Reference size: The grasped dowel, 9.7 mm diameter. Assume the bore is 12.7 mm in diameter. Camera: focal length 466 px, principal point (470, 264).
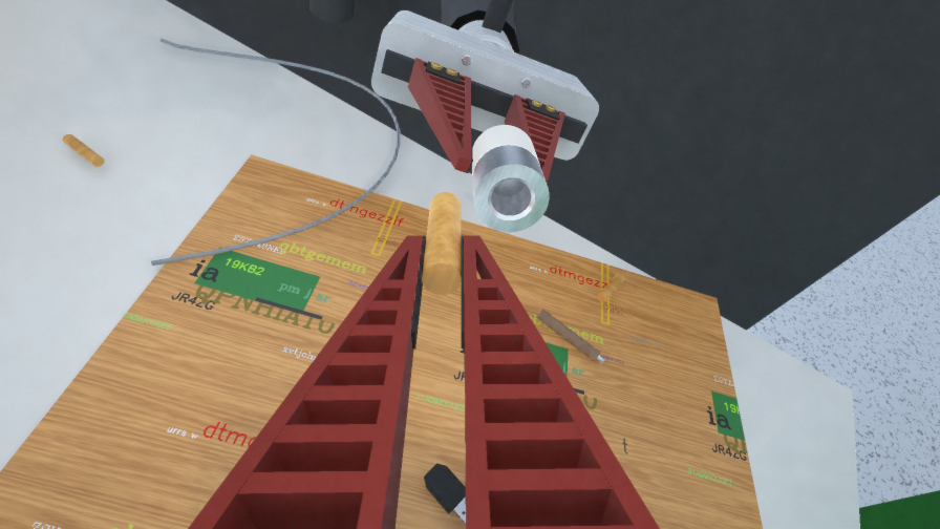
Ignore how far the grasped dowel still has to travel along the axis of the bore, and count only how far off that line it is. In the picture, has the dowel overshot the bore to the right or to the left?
It has overshot to the left.
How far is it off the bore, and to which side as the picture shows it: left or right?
21 mm to the left
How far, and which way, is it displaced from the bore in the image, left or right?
21 mm left
